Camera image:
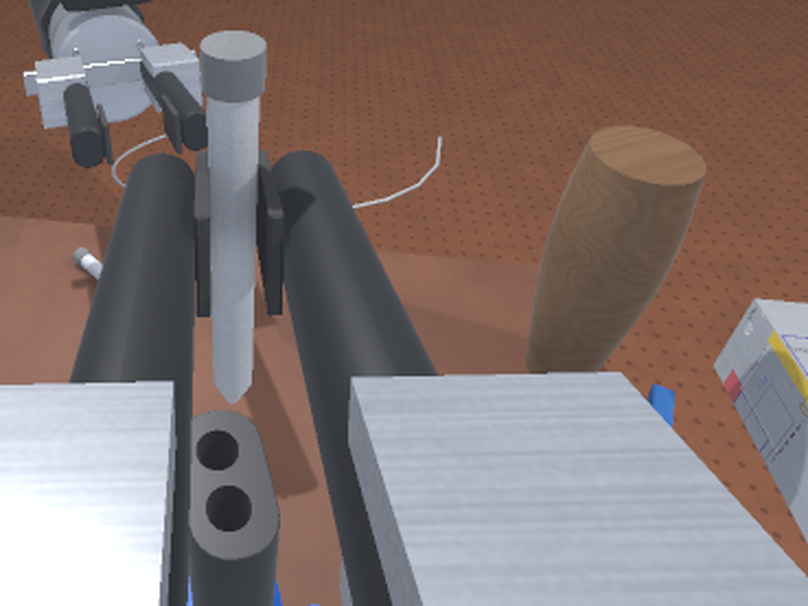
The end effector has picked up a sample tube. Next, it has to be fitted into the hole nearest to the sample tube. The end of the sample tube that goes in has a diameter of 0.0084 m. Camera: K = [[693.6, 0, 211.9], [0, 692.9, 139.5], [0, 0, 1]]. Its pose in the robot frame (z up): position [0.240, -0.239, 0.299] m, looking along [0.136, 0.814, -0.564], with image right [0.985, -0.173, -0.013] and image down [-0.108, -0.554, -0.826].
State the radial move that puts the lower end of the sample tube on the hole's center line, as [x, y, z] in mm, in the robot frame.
[-0.5, 1.8, 0.0]

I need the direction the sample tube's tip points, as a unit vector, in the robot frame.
[0.00, 0.00, -1.00]

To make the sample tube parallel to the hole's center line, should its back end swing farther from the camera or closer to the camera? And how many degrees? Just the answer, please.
0 degrees

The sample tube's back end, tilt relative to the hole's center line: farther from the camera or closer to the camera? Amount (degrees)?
0 degrees

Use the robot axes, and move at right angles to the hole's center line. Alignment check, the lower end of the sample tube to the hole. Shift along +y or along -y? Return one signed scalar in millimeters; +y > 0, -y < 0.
+1.8

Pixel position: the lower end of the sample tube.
(232, 399)

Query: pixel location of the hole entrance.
(228, 508)

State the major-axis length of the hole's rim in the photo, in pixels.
47 px

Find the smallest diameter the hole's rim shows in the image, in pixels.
46 px

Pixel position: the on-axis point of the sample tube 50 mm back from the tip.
(232, 229)

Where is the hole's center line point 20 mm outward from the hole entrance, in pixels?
(228, 465)

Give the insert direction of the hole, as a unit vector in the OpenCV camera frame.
[0.01, 0.83, 0.56]

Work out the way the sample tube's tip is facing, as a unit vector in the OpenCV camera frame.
[0.02, 0.83, 0.56]

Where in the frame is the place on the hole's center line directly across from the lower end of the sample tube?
(228, 393)

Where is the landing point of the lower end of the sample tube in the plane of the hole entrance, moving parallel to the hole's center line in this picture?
(231, 514)

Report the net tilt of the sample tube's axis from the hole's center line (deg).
0 degrees

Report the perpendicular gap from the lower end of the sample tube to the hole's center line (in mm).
1.9 mm
